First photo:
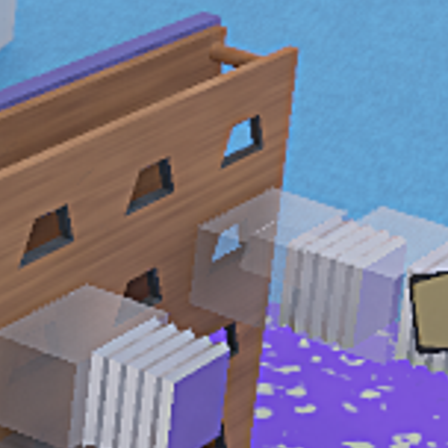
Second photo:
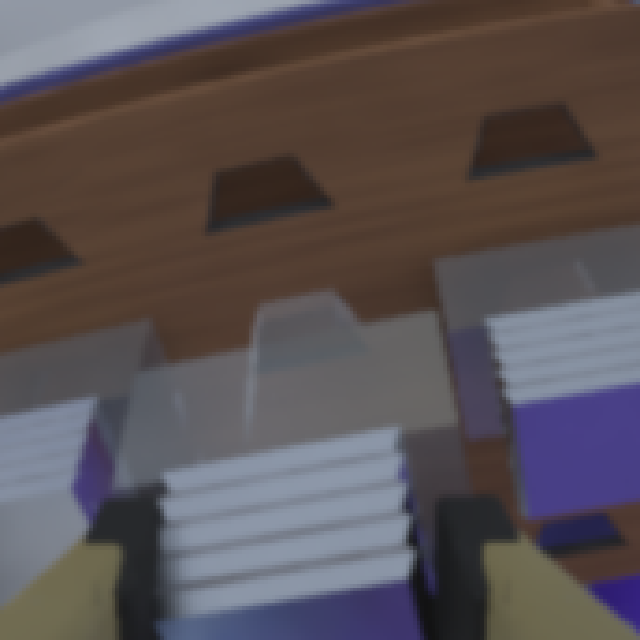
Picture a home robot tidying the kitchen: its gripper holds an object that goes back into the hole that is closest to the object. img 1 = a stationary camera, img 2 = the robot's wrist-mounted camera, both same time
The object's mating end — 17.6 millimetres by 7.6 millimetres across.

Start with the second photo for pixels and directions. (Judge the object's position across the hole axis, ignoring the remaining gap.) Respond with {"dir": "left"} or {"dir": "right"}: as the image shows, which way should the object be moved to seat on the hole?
{"dir": "left"}
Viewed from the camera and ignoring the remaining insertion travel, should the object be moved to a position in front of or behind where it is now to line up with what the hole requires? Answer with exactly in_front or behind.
in_front
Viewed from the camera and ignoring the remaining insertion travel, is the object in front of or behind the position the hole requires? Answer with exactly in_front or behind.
behind
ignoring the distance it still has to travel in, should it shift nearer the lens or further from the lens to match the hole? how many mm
nearer the lens, 6.5 mm
